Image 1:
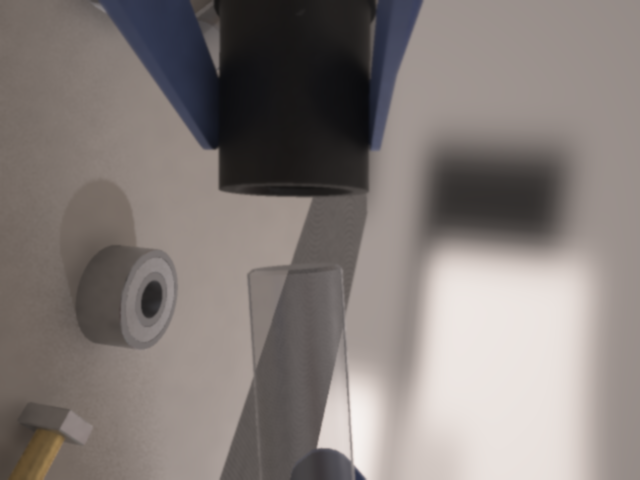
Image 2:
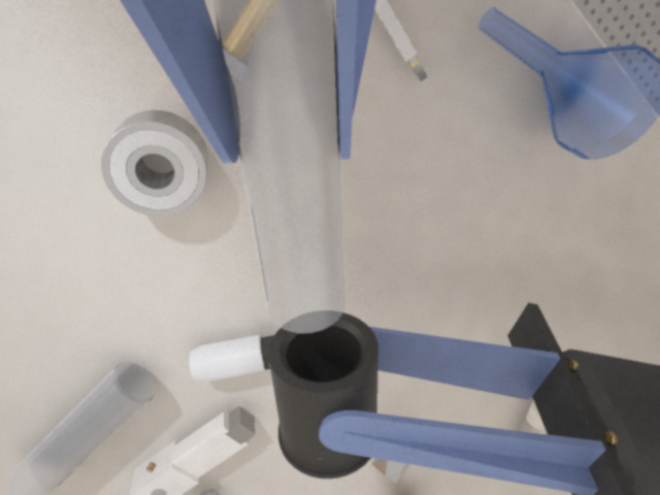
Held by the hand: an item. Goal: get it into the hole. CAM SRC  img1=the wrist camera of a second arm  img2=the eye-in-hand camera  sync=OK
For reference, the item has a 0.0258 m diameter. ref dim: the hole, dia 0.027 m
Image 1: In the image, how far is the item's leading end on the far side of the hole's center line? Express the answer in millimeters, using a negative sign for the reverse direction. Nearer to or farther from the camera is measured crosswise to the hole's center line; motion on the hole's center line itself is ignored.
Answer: 5

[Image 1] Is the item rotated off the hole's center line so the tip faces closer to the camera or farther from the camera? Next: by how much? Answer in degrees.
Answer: farther, 0.3°
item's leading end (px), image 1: (294, 266)
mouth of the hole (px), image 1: (294, 191)
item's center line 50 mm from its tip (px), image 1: (306, 448)
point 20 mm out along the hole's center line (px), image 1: (293, 267)
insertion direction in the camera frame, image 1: [0.01, -1.00, -0.02]
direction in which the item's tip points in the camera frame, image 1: [-0.06, -1.00, -0.02]
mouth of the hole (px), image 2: (323, 347)
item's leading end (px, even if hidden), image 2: (306, 305)
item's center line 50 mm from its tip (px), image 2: (292, 172)
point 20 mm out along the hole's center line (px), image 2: (320, 305)
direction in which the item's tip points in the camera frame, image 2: [0.03, 0.77, 0.63]
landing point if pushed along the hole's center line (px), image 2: (310, 347)
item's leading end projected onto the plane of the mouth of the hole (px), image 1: (295, 193)

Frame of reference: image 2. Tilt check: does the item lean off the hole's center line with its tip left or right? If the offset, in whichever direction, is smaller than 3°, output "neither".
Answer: neither
